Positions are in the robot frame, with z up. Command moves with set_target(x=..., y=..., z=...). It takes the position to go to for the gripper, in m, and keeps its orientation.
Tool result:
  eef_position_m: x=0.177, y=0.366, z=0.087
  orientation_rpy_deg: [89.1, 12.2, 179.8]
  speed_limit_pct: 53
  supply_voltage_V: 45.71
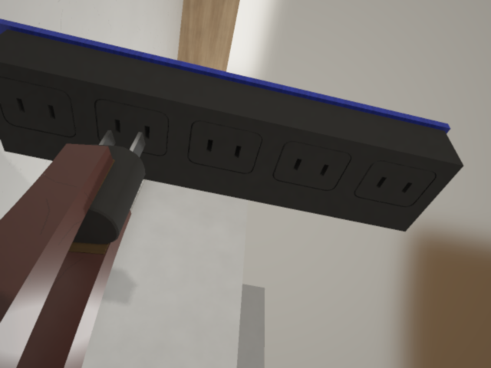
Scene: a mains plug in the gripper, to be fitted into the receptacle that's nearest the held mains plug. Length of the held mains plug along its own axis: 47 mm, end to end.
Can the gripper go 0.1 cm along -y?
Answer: set_target(x=0.177, y=0.365, z=0.087)

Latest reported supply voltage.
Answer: 45.71 V
